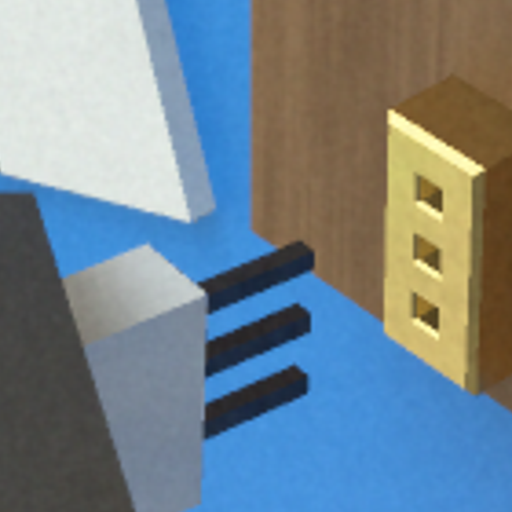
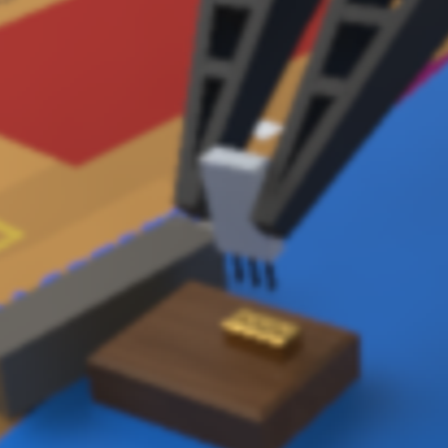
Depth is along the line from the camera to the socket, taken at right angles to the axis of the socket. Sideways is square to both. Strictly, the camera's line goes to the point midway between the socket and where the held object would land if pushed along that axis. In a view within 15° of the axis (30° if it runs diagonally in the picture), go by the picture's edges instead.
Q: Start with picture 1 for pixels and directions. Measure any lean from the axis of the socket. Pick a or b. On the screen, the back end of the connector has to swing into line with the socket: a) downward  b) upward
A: a
